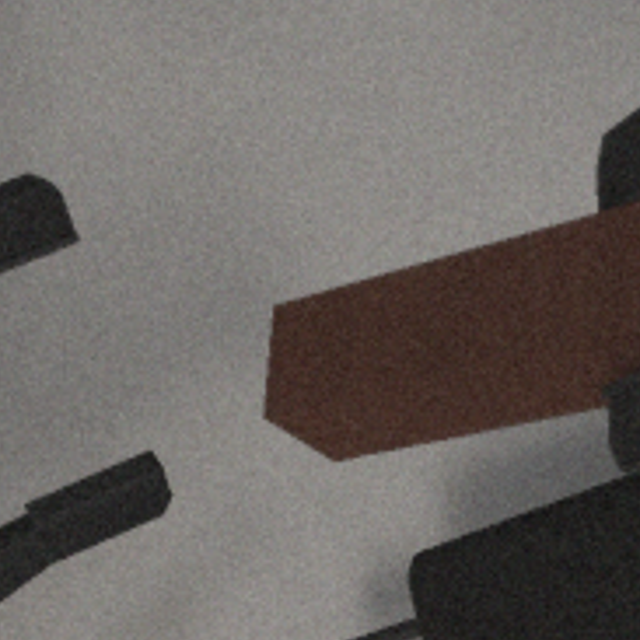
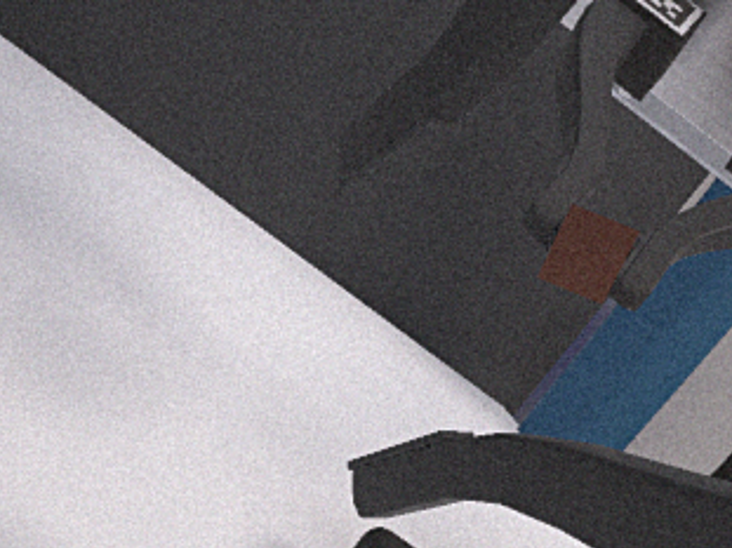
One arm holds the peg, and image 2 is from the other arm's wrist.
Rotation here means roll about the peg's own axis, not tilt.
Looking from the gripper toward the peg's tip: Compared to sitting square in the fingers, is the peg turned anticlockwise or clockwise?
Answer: clockwise
